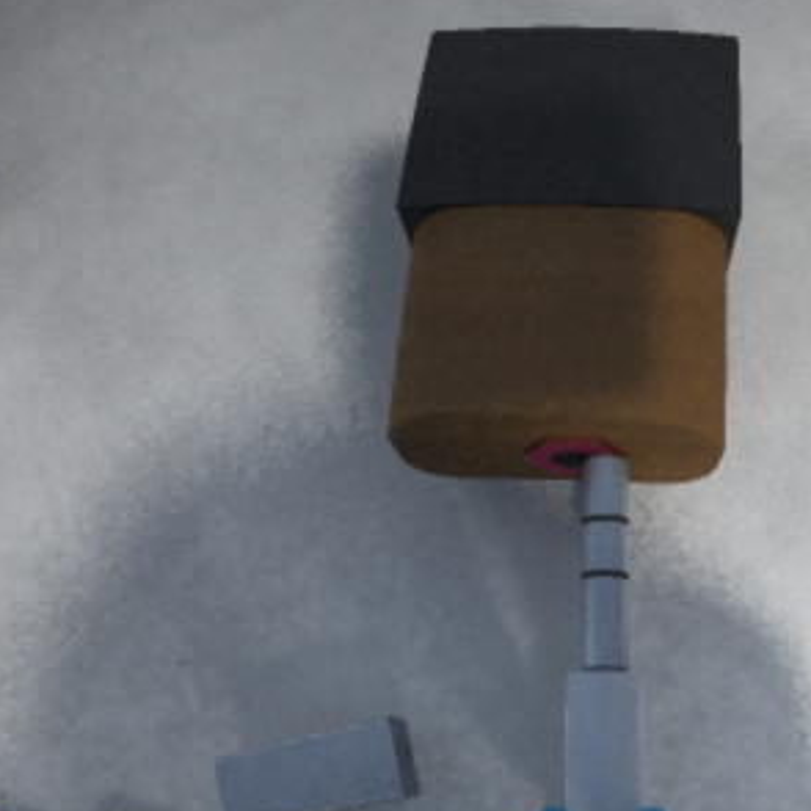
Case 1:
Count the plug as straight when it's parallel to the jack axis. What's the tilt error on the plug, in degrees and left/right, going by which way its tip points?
2° left

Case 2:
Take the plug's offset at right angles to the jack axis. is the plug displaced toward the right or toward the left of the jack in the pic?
toward the right

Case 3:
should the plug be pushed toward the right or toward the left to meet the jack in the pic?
toward the left

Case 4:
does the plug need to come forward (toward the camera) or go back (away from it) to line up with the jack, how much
back, 1.7 mm

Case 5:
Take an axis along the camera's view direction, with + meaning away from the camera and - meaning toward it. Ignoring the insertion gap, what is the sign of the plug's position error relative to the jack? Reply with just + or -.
-
